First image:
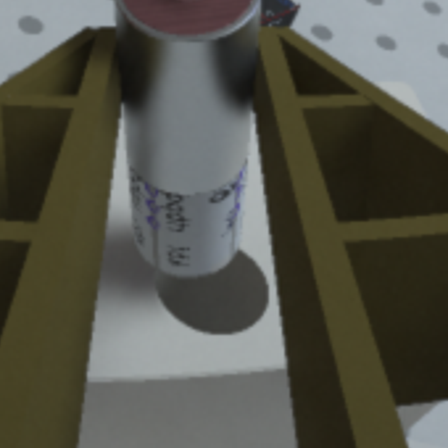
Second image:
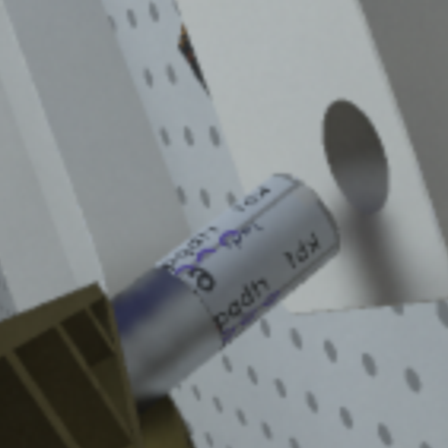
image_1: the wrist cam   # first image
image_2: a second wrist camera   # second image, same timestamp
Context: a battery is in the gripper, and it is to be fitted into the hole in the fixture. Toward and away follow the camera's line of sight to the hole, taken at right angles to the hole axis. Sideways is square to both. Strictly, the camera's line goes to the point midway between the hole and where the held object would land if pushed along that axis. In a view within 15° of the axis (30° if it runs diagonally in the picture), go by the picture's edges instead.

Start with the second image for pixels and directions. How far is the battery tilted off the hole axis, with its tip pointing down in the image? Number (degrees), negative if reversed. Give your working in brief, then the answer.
Tip at [305, 214]
30 mm back along its center line: [142, 343]
If it were straight, that would be at [108, 283]
The difference has a component of 67.1 px down in the image
At about 7.65 px/mm, that's 67.1 / 7.65 = 8.8 mm
Its back end leans asin(8.8 / 30) = 17° that way, so its tip points up in the image
Final answer: -17

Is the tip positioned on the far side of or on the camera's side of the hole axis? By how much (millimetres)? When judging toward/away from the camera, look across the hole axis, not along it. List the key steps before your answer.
The second image: tip at [305, 214], hole at [354, 156]
The first image: tip at [187, 233], hole at [212, 285]
Let g be the gap along the axis, d the offset away from the second image's camera, and s the offset downward in the second image
s ≈ 5.3 mm
In the second image it looks 9.1 mm out along the axis: 0.87 g + 0.49 d - 0.01 s = 9.1
In the first image it looks -6.6 mm across the axis (right is positive): -0.63 d - 0.77 s = -6.6
Solving: g = 8.3 mm, d = 4.0 mm
Final answer: far side, 4.0 mm
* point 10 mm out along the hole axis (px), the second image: [293, 177]
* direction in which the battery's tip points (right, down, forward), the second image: [0.76, -0.57, 0.30]
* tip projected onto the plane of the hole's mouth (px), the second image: [354, 196]
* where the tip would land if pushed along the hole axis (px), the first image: [170, 264]
